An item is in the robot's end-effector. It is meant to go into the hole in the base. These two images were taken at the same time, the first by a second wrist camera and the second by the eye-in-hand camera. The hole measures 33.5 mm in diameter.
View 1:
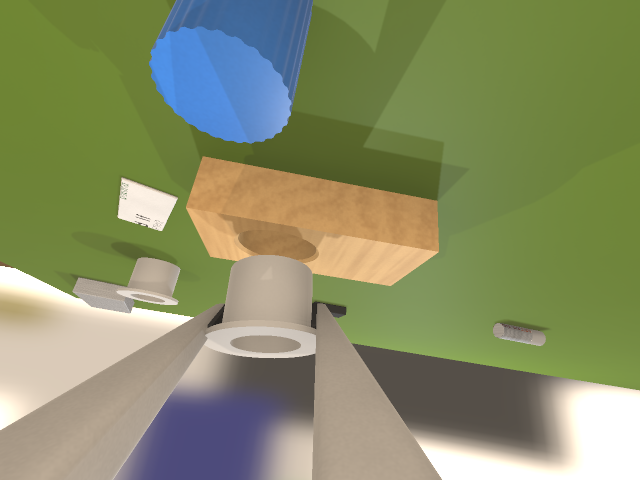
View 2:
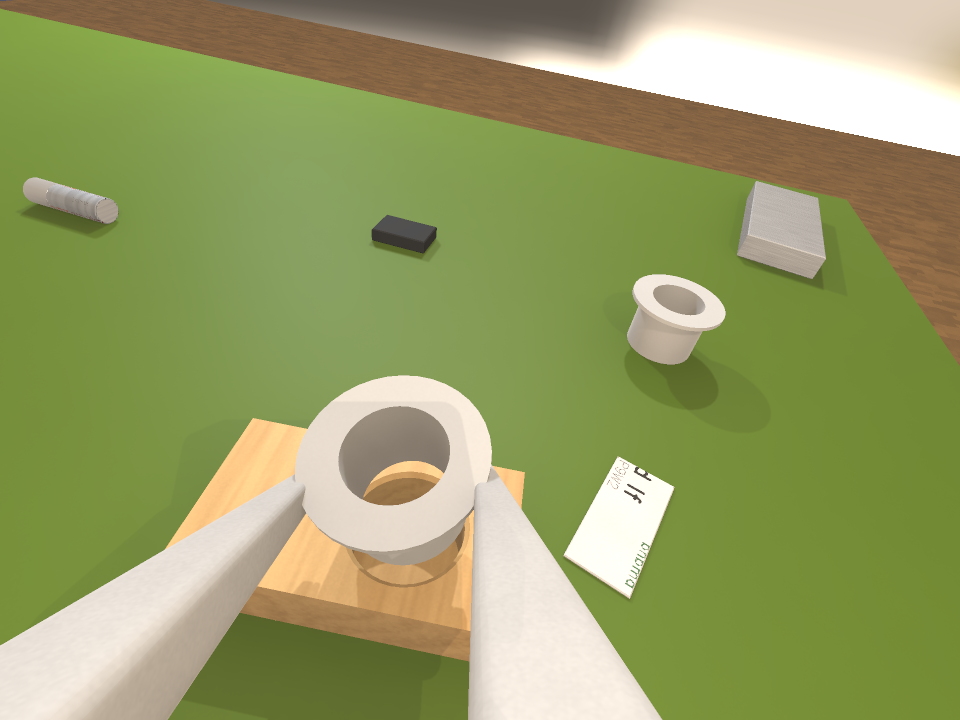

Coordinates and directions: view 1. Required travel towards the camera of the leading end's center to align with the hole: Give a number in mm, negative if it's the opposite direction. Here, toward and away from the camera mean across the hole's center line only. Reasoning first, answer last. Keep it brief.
View 1: leading end at [272, 274], hole at [276, 248]
View 2: leading end at [408, 502], hole at [408, 524]
Let g be the gap along the axis, d the offset away from view 1's camera, and s the offset to the right in view 1
s ≈ 0.1 mm
In view 1 it looks 10.8 mm out along the axis: 0.93 g + 0.35 d = 10.8
In view 2 it looks 5.6 mm out along the axis: 0.49 g + 0.84 d + 0.22 s = 5.6
Solving: g = 11.7 mm, d = -0.2 mm
=> -0.2
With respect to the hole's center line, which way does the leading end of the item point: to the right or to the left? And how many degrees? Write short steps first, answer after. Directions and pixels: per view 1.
Leading end at [272, 274]
20 mm back along its center line: [268, 322]
If it were straight, that would be at [262, 324]
The difference has a component of 4.7 px to the right
At about 2.64 px/mm, that's 4.7 / 2.64 = 1.8 mm
Its back end leans asin(1.8 / 20) = 5° that way, so its leading end points to the left
=> left, 5°
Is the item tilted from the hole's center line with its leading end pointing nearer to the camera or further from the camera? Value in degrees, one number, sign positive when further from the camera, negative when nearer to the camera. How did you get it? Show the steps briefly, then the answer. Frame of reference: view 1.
If it were straight, the item would be seen about 74° from end-on
It's seen about 64° from end-on
Its back end leans 74 - 64 = 10° nearer to the camera, so its leading end points further from the camera
=> 10
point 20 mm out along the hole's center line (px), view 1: [268, 294]
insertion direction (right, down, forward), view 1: [0.12, -0.91, 0.40]
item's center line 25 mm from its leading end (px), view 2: [396, 459]
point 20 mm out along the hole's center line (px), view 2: [409, 485]
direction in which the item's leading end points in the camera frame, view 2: [0.00, 0.64, 0.77]
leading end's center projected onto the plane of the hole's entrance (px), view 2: [407, 524]
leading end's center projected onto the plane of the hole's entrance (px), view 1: [277, 248]
